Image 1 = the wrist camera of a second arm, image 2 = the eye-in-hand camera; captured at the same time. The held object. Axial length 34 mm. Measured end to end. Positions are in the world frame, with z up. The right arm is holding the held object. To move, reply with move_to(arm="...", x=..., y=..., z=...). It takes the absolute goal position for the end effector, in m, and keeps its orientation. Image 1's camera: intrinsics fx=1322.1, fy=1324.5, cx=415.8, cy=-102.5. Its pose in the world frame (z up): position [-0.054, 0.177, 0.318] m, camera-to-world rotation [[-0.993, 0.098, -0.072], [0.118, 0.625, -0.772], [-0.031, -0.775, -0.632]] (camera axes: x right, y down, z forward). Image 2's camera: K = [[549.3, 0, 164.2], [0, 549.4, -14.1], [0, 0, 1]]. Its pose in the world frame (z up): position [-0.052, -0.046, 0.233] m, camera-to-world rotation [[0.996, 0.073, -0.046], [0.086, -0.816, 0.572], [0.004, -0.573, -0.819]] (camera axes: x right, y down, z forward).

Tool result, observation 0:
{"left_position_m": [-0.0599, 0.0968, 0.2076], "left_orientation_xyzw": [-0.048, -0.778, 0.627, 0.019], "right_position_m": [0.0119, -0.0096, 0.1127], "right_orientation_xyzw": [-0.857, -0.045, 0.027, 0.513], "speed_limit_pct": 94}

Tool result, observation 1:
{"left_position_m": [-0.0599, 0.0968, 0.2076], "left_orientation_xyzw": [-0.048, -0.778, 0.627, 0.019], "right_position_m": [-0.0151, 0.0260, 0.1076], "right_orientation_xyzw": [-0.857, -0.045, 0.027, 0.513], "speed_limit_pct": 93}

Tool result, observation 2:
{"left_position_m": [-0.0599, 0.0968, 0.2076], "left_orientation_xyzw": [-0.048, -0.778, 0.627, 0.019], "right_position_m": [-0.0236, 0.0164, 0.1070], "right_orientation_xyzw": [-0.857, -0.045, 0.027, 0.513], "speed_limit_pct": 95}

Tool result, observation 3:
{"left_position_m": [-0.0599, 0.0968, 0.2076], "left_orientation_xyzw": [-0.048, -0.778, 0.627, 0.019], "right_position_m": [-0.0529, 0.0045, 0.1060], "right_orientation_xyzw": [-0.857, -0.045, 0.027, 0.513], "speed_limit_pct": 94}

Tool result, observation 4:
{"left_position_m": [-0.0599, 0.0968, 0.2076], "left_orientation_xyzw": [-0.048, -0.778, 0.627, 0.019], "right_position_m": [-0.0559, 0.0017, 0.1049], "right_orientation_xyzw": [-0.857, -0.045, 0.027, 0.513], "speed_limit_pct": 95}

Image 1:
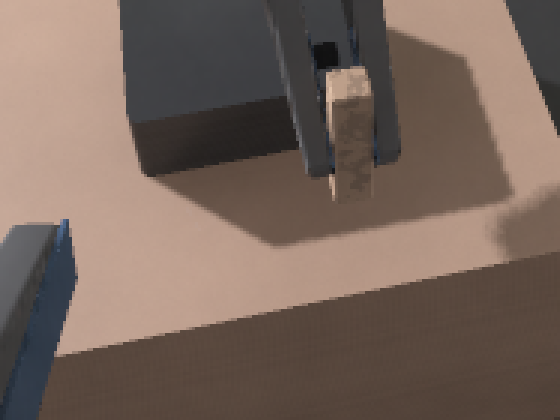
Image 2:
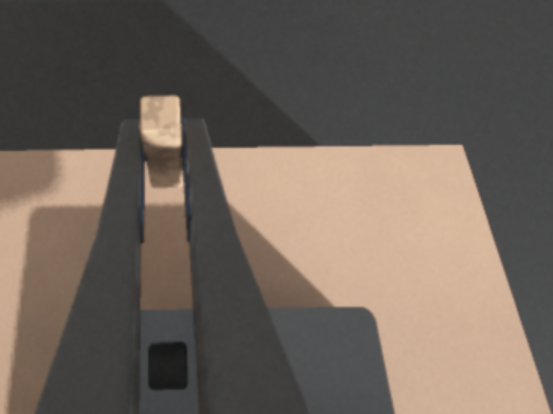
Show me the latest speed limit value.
95%
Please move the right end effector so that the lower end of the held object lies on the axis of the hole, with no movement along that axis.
move_to(arm="right", x=-0.0522, y=-0.0387, z=0.1049)
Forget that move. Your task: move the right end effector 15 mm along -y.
move_to(arm="right", x=-0.0559, y=-0.0133, z=0.1049)
